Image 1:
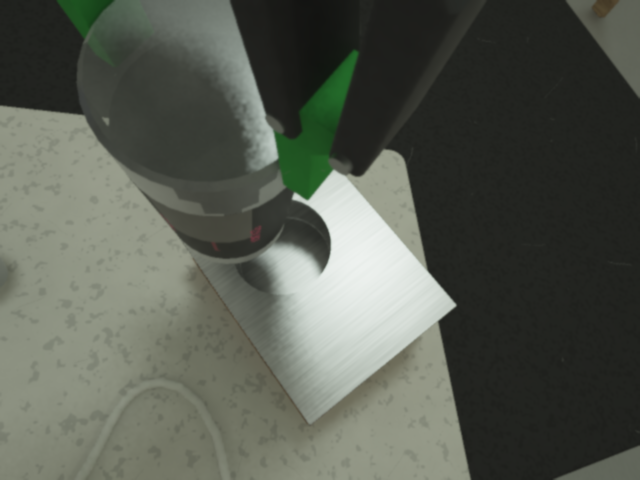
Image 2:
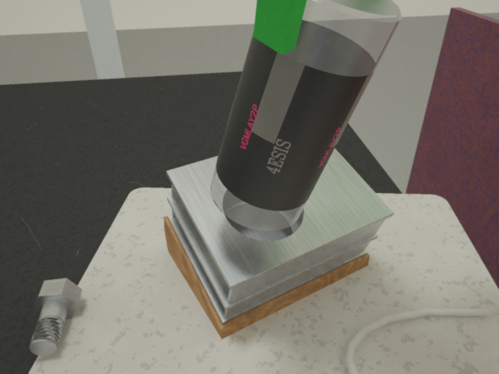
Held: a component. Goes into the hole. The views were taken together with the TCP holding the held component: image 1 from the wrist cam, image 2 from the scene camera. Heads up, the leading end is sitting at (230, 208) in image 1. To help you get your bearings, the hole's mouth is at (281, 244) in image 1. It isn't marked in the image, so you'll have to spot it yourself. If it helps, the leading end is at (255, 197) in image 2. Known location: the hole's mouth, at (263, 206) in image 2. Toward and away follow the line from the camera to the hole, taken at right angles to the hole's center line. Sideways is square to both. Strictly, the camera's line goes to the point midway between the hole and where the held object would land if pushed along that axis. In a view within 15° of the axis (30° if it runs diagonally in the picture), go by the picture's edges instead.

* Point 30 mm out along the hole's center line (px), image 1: (276, 229)
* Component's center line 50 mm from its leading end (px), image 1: (224, 179)
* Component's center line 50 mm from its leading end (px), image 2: (279, 137)
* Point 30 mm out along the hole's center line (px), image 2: (270, 181)
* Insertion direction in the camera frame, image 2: [-0.14, 0.64, 0.76]
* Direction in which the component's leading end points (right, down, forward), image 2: [-0.27, 0.72, 0.64]
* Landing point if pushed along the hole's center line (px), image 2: (247, 230)
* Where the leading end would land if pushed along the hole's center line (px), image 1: (242, 231)
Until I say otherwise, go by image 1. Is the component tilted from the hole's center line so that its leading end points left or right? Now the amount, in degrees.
Left, 5.4°
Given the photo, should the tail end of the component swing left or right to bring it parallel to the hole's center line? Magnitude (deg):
Left, 5.4°
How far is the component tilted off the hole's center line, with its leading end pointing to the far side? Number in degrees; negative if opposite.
9.7
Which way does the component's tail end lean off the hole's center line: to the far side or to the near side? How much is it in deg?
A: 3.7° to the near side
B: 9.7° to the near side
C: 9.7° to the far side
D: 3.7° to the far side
B
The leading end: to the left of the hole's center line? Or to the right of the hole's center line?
Left
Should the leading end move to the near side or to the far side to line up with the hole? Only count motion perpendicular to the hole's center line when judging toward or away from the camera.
Near side
